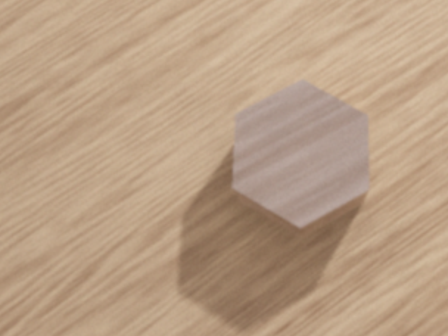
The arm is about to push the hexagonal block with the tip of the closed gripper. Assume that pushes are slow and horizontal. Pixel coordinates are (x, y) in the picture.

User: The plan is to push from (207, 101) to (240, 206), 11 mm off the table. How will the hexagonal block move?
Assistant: It slides, and turns counterclockwise by about 55° (seen from above).
